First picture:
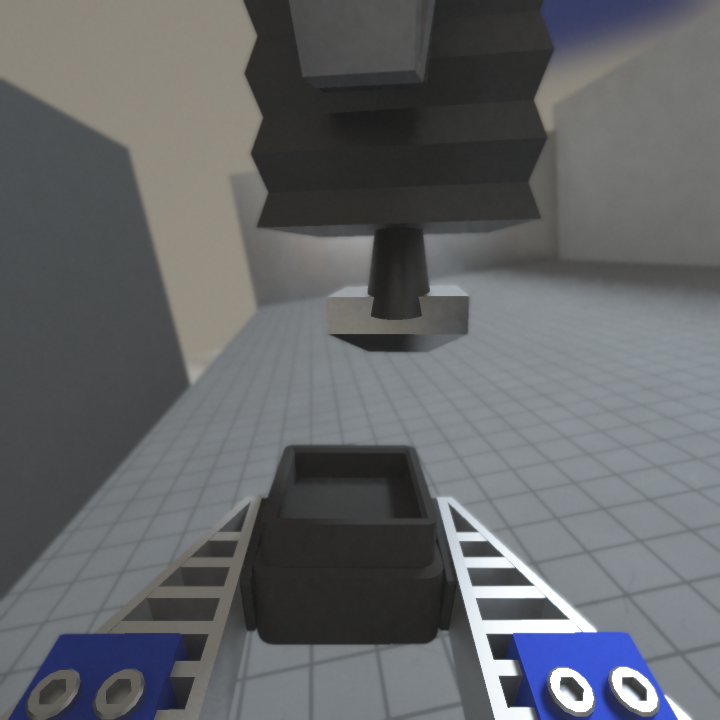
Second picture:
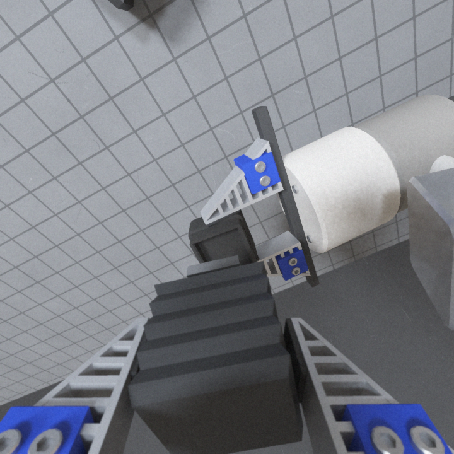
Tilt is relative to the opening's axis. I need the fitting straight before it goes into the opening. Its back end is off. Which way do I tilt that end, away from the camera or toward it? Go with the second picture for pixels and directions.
Toward the camera.
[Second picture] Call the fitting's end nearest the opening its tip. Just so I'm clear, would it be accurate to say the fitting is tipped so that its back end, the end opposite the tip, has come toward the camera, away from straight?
No
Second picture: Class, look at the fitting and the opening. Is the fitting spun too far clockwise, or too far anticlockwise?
clockwise
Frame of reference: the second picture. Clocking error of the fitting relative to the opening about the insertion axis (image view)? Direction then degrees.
CW 8 deg
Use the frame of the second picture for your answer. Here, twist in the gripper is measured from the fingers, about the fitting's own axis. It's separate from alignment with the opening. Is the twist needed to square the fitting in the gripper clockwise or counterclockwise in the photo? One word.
clockwise
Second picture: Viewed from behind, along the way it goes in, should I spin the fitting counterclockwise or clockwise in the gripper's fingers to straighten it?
clockwise
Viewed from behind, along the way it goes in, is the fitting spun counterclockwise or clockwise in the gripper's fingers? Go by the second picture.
counterclockwise
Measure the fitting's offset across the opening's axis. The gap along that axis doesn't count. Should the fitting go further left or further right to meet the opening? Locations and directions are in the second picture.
right
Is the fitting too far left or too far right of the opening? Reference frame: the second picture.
left
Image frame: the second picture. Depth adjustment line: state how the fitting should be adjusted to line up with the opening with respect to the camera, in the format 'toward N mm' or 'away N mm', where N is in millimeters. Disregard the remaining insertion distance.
away 8.1 mm
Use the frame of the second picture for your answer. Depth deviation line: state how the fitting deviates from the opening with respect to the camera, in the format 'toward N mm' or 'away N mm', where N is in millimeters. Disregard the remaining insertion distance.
toward 8.1 mm
